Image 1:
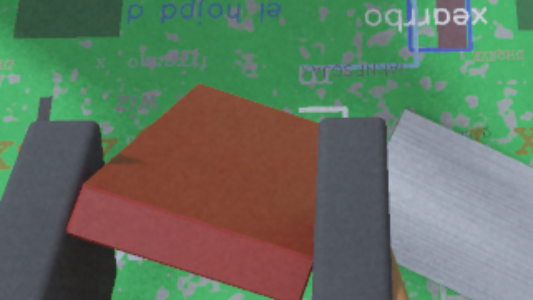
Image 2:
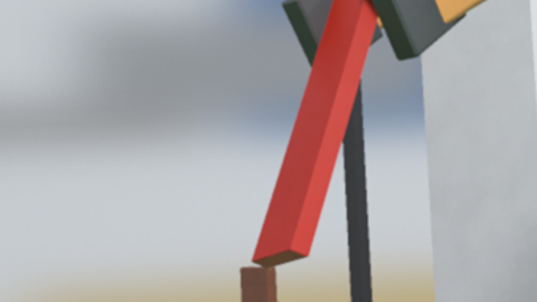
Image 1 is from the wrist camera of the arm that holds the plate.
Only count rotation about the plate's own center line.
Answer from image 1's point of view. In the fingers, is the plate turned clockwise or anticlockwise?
Clockwise

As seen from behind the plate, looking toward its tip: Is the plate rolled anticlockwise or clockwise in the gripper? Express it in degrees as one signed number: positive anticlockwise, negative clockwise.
-19

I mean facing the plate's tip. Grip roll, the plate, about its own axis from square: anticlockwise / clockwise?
Anticlockwise

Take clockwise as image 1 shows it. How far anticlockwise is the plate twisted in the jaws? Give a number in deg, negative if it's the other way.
-19
